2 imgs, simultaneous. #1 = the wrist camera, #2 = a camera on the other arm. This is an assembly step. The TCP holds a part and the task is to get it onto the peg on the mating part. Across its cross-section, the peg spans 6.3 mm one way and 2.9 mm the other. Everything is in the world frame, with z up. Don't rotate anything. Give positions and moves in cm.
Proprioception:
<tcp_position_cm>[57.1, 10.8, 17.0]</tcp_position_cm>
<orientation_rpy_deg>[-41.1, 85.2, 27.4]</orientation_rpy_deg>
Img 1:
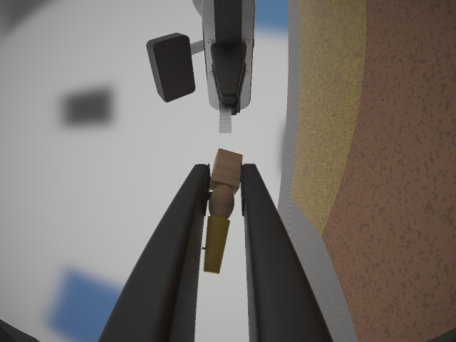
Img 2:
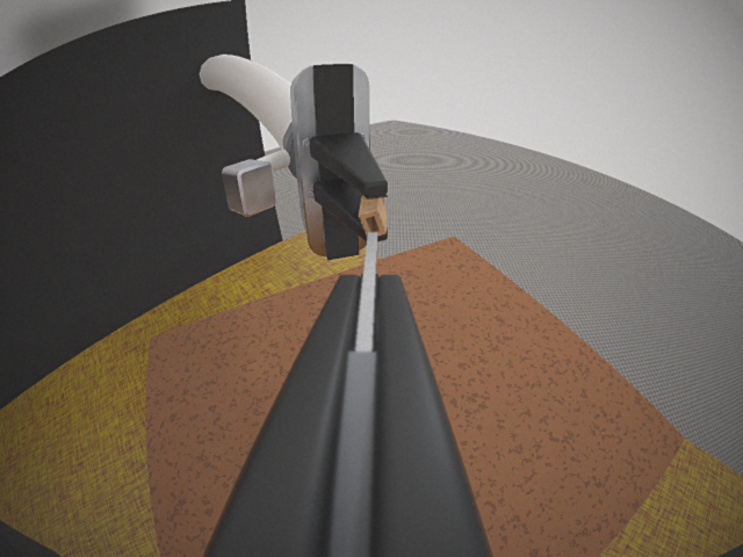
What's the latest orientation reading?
[-41.1, 85.2, 27.4]
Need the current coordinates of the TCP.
[57.1, 10.8, 17.0]
